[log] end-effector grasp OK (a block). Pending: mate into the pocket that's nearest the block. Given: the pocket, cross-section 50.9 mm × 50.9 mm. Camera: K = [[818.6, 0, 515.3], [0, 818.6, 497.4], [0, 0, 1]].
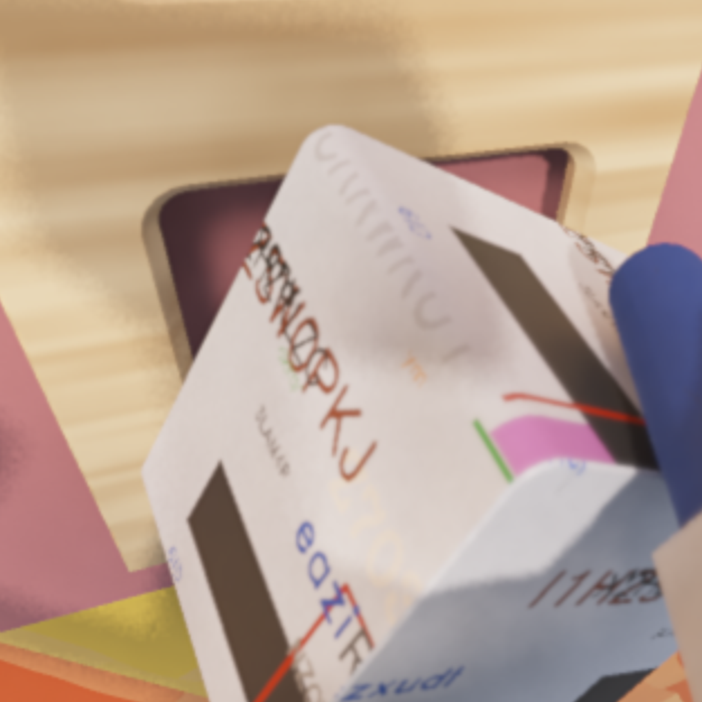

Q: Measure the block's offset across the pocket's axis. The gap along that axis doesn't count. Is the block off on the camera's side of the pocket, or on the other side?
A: the camera's side

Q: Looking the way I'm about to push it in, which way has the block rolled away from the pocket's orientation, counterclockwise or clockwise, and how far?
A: Clockwise, 31°.

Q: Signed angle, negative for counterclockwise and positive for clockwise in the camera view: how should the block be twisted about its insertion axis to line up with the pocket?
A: -31°

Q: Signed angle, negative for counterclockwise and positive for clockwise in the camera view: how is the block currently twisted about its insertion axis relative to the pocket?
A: 31°

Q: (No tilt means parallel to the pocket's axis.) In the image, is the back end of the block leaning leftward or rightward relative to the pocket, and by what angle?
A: Rightward, 4°
